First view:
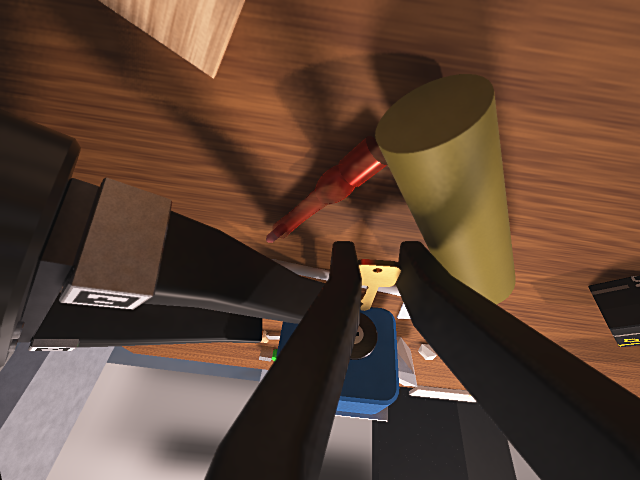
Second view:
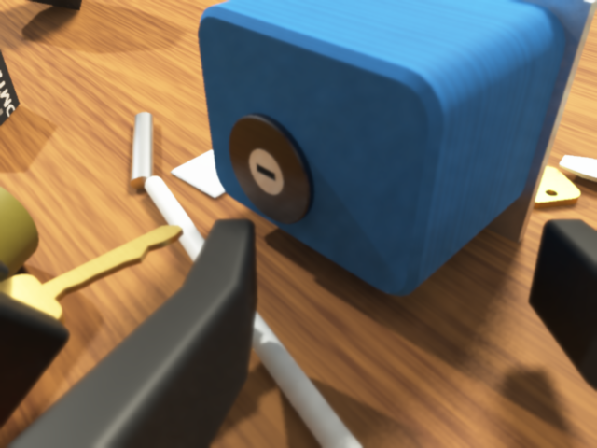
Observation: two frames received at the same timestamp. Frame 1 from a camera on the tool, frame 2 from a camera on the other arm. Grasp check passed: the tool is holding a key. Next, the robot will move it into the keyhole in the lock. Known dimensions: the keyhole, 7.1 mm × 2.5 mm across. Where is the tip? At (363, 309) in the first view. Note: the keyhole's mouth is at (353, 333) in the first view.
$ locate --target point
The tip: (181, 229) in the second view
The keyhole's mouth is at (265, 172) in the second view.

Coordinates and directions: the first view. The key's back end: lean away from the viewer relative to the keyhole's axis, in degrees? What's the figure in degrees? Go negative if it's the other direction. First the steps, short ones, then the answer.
Tip at (363, 309)
50 mm back along its center line: (378, 264)
If it were straight, that would be at (377, 260)
The difference has a component of 3.6 px toward the viewer
At about 2.04 px/mm, that's 3.6 / 2.04 = 1.8 mm
Its back end leans asin(1.8 / 50) = 2° that way, so its tip points away from the viewer
Answer: -2
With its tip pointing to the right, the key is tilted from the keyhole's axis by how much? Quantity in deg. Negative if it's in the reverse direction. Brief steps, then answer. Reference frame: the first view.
Tip at (363, 309)
50 mm back along its center line: (378, 264)
If it were straight, that would be at (377, 260)
The difference has a component of 2.4 px to the right
At about 2.5 px/mm, that's 2.4 / 2.5 = 1.0 mm
Its back end leans asin(1.0 / 50) = 1° that way, so its tip points to the left
Answer: -1
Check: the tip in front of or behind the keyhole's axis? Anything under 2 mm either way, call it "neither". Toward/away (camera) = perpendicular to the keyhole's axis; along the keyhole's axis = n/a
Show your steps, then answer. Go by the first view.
The first view: tip at (363, 309), keyhole at (353, 333)
The second view: tip at (181, 229), keyhole at (265, 172)
Let g be the gap along the axis, d the offset away from the first view's camera, and s the offset to the right in the first view
s ≈ 1.8 mm
In the first view it looks 14.1 mm out along the axis: 0.33 g + 0.94 d - 0.01 s = 14.1
In the second view it looks 24.3 mm out along the axis: 0.84 g + 0.44 d + 0.33 s = 24.3
Solving: g = 24.9 mm, d = 6.3 mm
Answer: Behind
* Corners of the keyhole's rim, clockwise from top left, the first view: (347, 331), (359, 332), (358, 336), (347, 335)
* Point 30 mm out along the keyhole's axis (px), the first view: (358, 314)
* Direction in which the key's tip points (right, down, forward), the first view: [-0.01, 0.55, 0.83]
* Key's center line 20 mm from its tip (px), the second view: (104, 268)
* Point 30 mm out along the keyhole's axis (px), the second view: (167, 225)
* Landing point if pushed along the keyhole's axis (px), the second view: (258, 186)
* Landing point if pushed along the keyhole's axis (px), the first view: (358, 325)
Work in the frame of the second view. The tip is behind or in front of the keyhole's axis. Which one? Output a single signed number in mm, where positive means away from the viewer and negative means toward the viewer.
+6.1
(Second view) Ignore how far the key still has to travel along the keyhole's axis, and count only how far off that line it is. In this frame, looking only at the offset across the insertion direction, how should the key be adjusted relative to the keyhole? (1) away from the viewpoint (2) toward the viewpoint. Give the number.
2
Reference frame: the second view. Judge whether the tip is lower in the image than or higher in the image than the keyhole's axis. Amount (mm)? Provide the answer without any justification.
2.2 mm lower
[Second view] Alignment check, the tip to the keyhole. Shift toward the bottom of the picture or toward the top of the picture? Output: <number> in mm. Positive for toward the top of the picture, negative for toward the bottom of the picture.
+2.2
